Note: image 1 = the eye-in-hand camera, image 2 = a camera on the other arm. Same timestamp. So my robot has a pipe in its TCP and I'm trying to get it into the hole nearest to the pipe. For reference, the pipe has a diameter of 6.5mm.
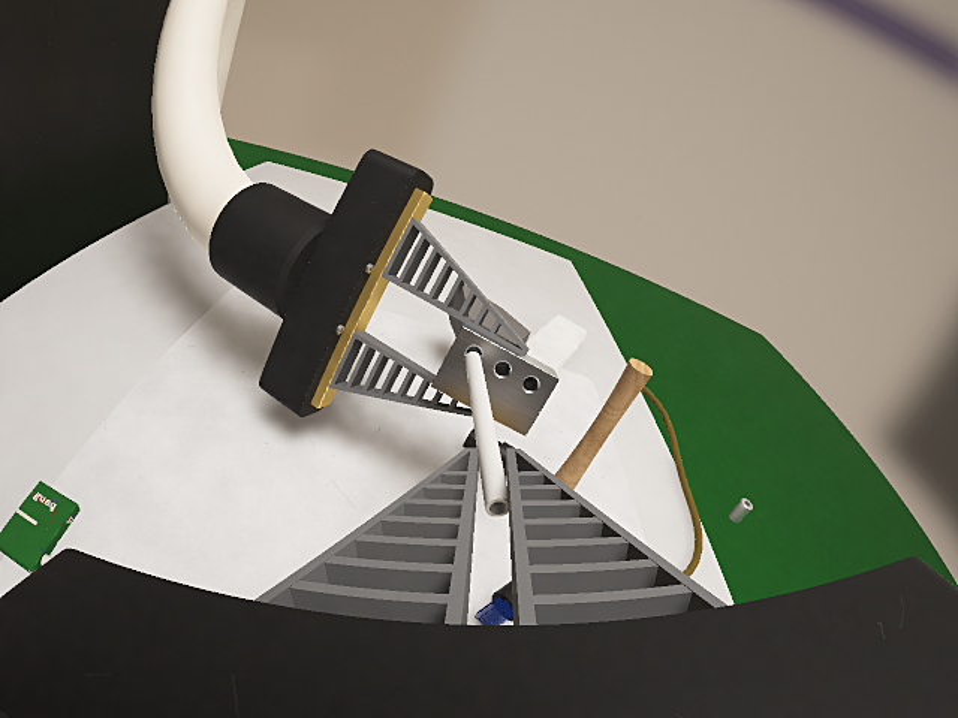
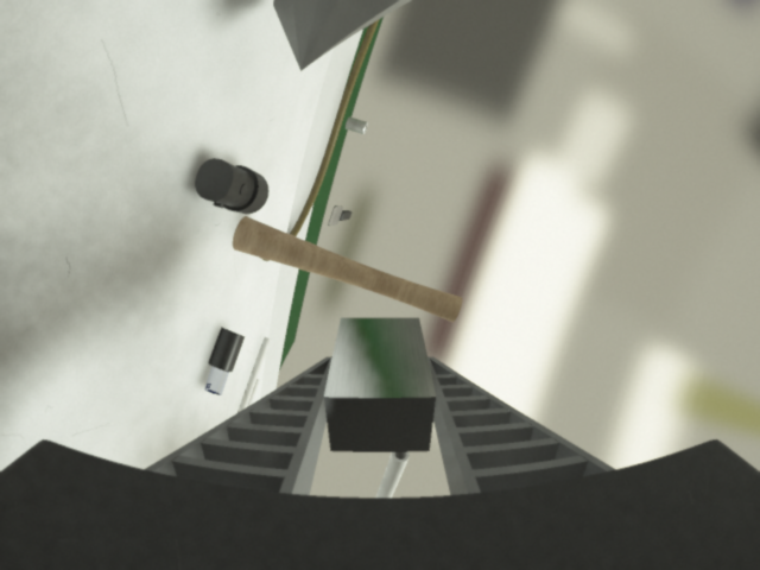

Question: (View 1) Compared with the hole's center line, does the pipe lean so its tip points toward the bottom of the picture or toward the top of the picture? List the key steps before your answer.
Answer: Tip at (472, 358)
50 mm back along its center line: (483, 420)
If it were straight, that would be at (465, 388)
The difference has a component of 33.6 px toward the bottom of the picture
At about 2.99 px/mm, that's 33.6 / 2.99 = 11.2 mm
Its tail end leans asin(11.2 / 50) = 13° that way, so its tip points toward the top of the picture
Answer: Up
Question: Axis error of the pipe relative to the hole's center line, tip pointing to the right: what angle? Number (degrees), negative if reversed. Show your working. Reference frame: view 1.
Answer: Tip at (472, 358)
50 mm back along its center line: (483, 420)
If it were straight, that would be at (465, 388)
The difference has a component of 17.2 px to the right
At about 3.12 px/mm, that's 17.2 / 3.12 = 5.5 mm
Its tail end leans asin(5.5 / 50) = 6° that way, so its tip points to the left
Answer: -6
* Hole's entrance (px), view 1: (474, 353)
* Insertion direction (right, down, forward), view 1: [0.03, -0.19, 0.98]
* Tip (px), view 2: (400, 454)
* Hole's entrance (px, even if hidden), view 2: (401, 430)
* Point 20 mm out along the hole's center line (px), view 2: (399, 467)
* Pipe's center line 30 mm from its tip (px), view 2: (387, 488)
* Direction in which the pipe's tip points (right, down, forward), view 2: [0.15, -0.83, -0.54]
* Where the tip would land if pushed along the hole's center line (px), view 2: (401, 430)
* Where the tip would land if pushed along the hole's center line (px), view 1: (473, 353)
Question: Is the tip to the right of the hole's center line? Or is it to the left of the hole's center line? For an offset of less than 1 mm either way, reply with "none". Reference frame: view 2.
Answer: none
